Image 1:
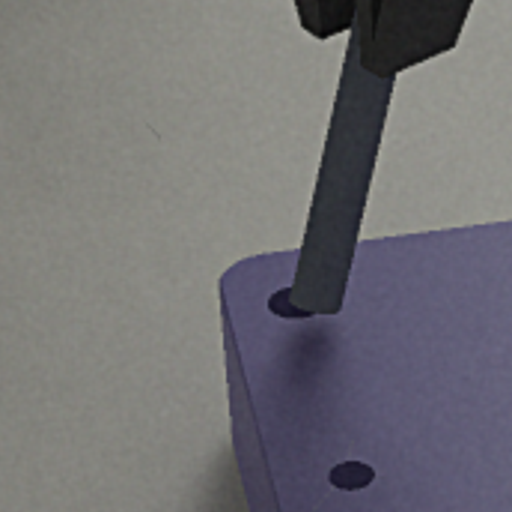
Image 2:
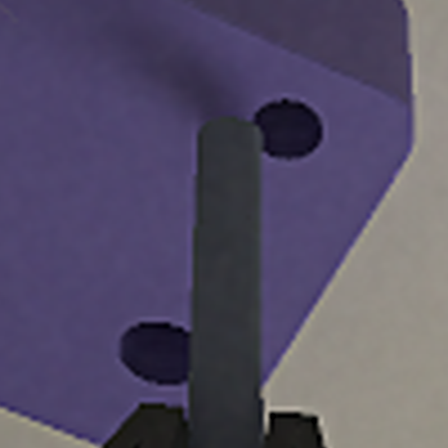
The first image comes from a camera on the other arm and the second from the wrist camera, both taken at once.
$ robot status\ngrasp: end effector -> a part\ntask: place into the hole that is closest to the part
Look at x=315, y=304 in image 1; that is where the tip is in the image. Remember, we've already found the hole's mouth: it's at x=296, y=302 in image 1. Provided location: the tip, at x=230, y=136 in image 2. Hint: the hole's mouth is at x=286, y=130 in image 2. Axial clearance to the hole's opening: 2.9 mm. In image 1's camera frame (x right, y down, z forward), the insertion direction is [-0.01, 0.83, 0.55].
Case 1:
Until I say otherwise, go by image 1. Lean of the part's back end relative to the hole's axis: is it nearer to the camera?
No

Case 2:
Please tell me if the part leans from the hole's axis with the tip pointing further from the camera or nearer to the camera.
Nearer

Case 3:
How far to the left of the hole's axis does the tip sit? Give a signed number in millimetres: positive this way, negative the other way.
-2

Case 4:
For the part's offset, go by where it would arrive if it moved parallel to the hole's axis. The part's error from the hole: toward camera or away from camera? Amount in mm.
Toward camera, 5 mm.

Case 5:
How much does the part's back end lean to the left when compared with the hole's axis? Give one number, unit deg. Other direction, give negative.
-15.6
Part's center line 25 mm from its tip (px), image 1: x=360, y=108
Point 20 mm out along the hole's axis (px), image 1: x=287, y=162
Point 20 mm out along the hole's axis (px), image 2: x=274, y=252
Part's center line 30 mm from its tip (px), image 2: x=225, y=413
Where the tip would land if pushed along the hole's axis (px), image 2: x=232, y=120
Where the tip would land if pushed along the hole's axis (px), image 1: x=316, y=324

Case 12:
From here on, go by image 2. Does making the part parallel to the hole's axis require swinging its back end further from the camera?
No

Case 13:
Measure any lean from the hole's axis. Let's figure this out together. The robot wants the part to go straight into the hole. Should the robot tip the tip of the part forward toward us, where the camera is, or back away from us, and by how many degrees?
Back away from us, 20.4 degrees.
